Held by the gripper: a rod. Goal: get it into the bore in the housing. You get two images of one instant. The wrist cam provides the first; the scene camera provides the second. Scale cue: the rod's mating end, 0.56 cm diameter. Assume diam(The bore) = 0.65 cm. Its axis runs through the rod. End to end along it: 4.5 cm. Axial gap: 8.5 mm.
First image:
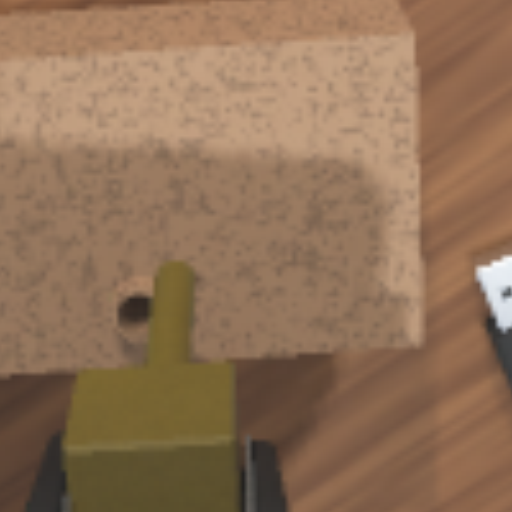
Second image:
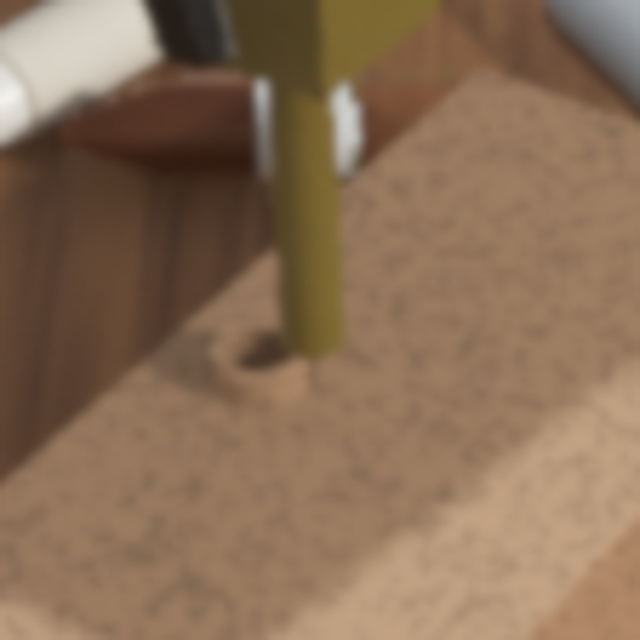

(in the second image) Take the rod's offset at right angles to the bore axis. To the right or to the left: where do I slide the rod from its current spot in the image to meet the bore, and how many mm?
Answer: To the left, 4.8 mm

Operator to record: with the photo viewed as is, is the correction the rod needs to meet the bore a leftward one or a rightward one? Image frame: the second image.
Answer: Leftward

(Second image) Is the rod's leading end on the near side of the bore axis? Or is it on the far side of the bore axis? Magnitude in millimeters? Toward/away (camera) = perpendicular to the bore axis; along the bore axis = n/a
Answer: near side, 11.1 mm

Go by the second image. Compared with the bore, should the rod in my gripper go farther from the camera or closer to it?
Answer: It should go farther from the camera.
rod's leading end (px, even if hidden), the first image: (175, 276)
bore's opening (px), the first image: (139, 315)
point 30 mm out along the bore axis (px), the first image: (124, 449)
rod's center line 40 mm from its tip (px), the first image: (157, 484)
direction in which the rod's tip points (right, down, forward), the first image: [-0.02, -0.26, 0.96]
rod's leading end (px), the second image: (313, 347)
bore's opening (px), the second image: (258, 349)
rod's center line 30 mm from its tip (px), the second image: (298, 47)
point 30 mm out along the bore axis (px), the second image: (246, 67)
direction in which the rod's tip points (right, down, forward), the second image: [-0.02, 0.82, 0.57]
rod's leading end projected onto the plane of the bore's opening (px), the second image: (316, 424)
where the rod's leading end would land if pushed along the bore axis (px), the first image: (177, 246)

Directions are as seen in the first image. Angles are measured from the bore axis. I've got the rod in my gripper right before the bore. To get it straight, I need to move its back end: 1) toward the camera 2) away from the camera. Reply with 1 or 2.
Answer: 1

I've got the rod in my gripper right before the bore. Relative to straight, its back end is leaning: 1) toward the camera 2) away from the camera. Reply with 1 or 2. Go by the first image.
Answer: 2

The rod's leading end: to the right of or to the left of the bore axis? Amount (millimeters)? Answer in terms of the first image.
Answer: right, 4.5 mm

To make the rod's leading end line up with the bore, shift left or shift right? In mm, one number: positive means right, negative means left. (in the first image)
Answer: -4.5
